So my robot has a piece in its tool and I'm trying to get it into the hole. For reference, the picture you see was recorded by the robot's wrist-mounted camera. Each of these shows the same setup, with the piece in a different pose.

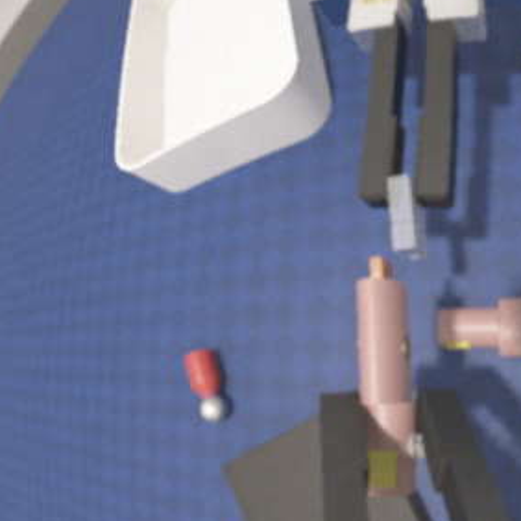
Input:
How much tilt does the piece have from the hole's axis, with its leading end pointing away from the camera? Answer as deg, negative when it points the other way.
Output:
-1

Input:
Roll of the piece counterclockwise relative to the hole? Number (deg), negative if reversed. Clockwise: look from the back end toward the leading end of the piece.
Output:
0
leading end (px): (381, 260)
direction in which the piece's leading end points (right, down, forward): [-0.03, -1.00, 0.01]
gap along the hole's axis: 4.3 mm

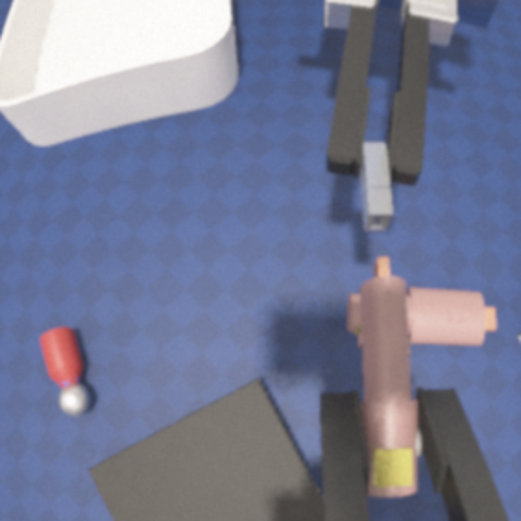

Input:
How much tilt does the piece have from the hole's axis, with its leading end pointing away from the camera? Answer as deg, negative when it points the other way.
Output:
0

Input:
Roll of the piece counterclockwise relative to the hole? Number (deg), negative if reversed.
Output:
0
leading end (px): (380, 262)
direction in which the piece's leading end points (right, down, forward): [-0.03, -1.00, 0.06]
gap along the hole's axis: 14.0 mm

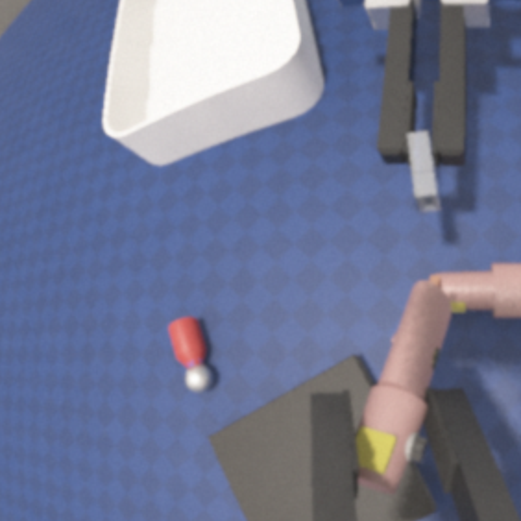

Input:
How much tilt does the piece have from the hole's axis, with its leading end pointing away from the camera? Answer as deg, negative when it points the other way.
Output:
22
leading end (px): (437, 284)
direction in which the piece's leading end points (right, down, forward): [0.38, -0.88, 0.29]
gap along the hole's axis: 30.5 mm
